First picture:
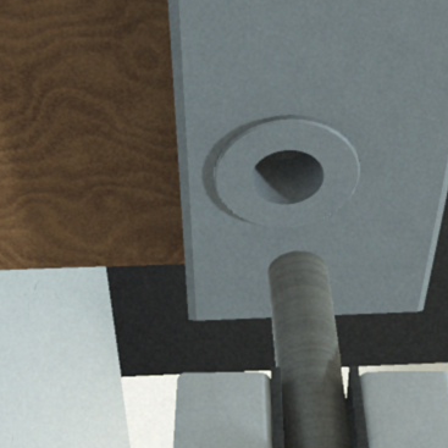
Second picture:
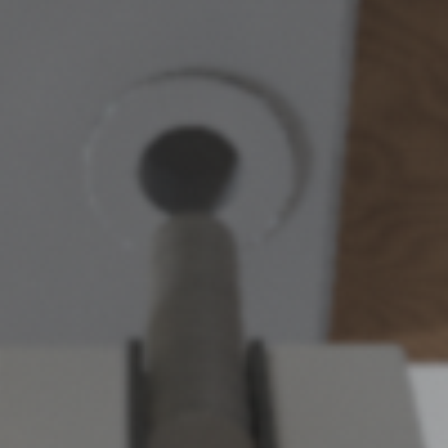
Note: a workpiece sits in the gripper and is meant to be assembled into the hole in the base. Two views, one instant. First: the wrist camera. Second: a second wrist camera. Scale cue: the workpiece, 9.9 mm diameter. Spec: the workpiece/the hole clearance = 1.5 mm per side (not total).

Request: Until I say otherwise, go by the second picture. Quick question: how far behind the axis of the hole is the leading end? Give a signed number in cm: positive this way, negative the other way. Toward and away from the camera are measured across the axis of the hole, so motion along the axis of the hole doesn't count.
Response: -0.11
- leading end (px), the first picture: (297, 271)
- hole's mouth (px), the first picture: (287, 177)
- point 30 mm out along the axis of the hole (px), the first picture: (302, 309)
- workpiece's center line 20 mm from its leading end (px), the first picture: (308, 369)
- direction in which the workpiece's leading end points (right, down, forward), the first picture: [-0.09, -0.78, 0.62]
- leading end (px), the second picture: (192, 251)
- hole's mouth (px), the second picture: (190, 172)
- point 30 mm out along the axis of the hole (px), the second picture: (194, 303)
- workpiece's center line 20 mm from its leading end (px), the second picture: (195, 352)
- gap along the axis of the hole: 2.10 cm
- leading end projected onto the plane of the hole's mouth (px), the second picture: (190, 164)
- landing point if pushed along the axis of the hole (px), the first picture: (287, 182)
